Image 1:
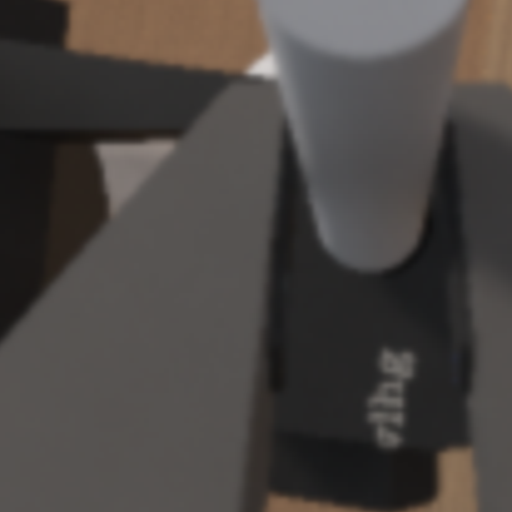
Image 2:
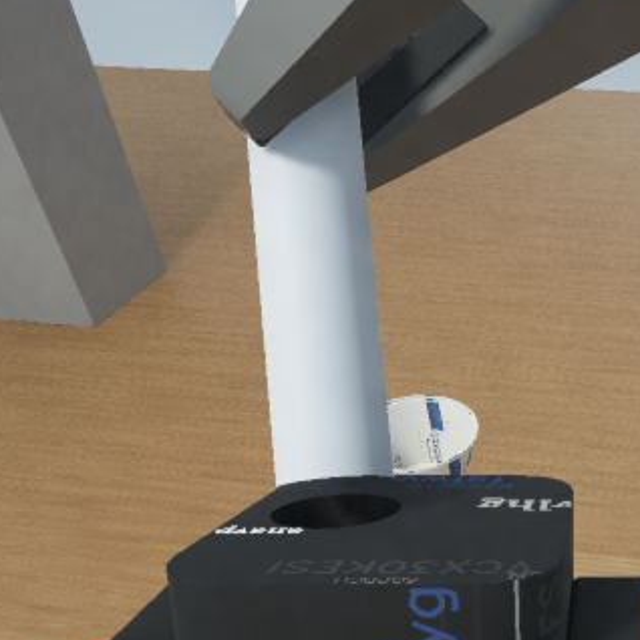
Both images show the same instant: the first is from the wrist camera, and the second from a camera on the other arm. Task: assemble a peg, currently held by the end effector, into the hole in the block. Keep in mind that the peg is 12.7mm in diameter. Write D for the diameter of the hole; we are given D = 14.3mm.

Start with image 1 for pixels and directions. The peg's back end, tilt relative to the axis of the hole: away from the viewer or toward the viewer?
toward

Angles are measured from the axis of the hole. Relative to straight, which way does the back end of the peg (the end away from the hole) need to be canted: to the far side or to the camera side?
Far side

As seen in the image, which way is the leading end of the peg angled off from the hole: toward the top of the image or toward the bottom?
bottom

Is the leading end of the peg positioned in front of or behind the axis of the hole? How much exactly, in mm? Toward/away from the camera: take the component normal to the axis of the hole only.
in front, 0.1 mm
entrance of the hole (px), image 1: [377, 218]
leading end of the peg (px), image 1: [369, 218]
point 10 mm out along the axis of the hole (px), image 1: [349, 213]
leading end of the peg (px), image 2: [336, 483]
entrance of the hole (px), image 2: [337, 510]
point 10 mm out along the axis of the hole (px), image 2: [329, 423]
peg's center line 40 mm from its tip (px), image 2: [306, 145]
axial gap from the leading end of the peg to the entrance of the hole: 3.1 mm
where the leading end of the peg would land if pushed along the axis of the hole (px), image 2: [338, 510]
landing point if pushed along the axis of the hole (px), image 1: [378, 220]

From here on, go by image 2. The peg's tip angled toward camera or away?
toward

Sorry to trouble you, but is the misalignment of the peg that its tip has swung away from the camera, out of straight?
No
